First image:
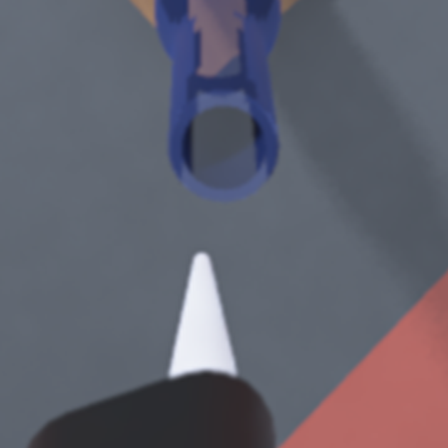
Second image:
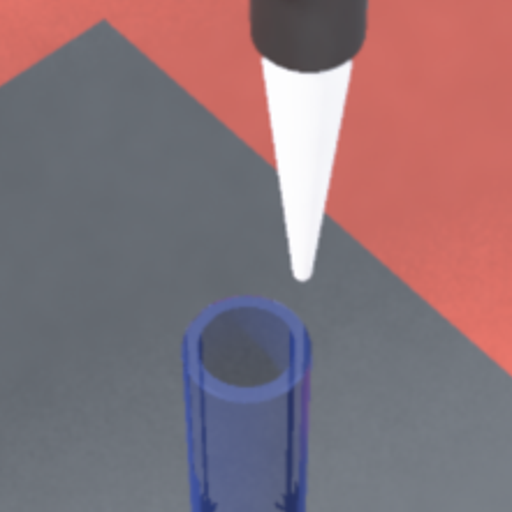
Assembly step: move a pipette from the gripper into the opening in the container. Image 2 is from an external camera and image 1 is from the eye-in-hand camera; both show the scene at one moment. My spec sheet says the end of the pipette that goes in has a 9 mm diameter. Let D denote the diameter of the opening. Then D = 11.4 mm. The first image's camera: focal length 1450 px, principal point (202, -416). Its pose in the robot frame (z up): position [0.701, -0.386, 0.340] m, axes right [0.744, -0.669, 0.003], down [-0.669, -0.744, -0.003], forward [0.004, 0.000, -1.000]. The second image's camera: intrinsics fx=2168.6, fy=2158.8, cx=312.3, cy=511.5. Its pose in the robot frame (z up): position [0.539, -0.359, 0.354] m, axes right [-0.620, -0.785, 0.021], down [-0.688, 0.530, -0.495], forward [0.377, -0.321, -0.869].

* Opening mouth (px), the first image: (223, 147)
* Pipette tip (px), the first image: (201, 261)
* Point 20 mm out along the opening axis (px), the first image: (226, 210)
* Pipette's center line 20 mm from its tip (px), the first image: (202, 346)
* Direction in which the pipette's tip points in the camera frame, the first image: [-0.01, 0.01, 1.00]
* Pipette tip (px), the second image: (302, 273)
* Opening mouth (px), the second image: (246, 346)
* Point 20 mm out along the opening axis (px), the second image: (245, 243)
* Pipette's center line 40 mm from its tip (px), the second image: (308, 17)
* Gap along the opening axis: 19.4 mm
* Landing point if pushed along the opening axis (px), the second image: (299, 371)
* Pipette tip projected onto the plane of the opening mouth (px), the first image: (201, 194)
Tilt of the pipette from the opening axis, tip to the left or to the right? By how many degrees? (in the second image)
0°
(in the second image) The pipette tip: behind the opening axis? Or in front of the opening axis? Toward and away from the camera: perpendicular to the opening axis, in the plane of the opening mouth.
In front
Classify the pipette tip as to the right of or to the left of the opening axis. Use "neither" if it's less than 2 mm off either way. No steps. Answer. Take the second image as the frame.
Right
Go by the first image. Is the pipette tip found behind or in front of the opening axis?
Behind
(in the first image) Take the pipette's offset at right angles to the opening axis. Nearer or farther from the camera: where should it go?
nearer
